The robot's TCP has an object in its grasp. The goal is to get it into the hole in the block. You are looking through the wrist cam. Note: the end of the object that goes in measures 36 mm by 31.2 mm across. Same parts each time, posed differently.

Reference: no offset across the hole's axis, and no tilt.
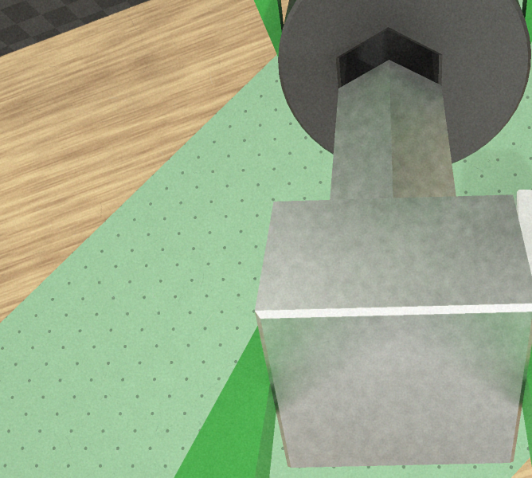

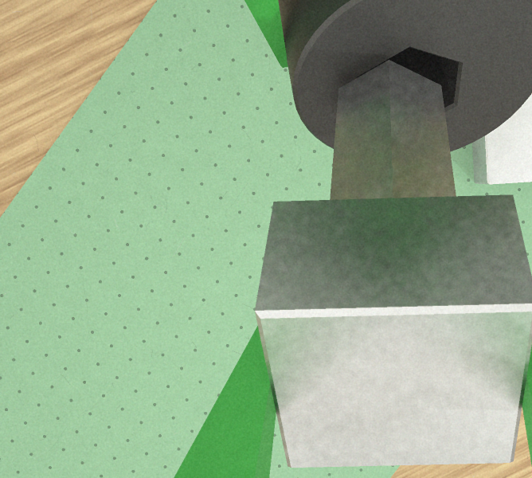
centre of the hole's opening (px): (408, 92)
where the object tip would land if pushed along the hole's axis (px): (385, 93)
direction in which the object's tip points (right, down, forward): [-0.01, -0.65, 0.76]

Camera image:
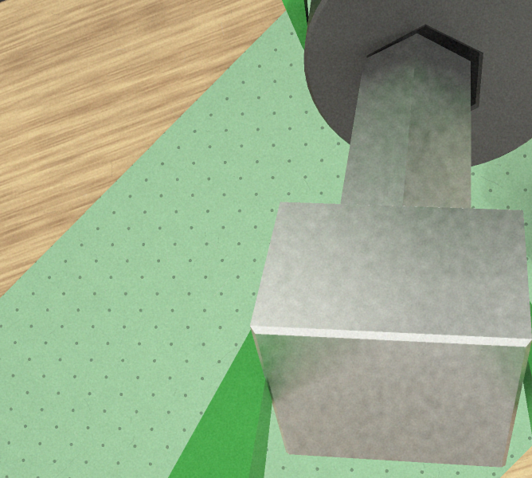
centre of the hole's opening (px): (424, 82)
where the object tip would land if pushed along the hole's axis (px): (417, 80)
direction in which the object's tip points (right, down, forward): [0.08, -0.74, 0.67]

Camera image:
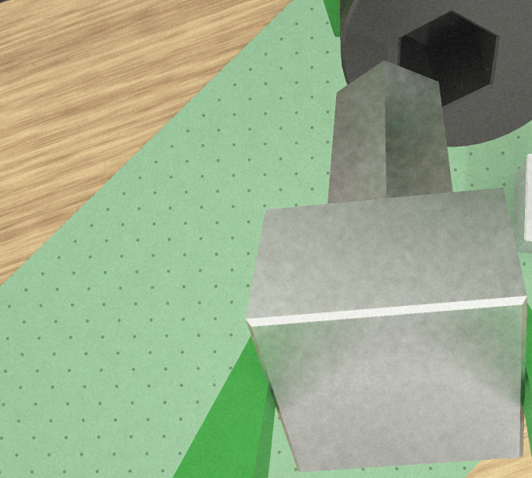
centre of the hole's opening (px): (446, 63)
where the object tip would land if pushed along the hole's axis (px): (385, 60)
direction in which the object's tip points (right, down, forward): [-0.01, -0.65, 0.76]

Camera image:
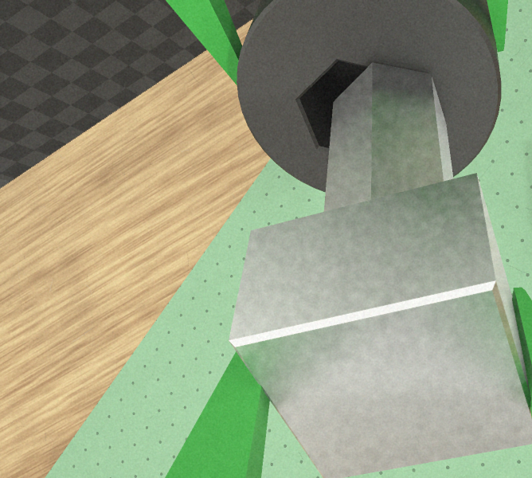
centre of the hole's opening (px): (356, 113)
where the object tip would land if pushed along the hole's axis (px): (390, 108)
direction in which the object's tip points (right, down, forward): [-0.01, -0.65, 0.76]
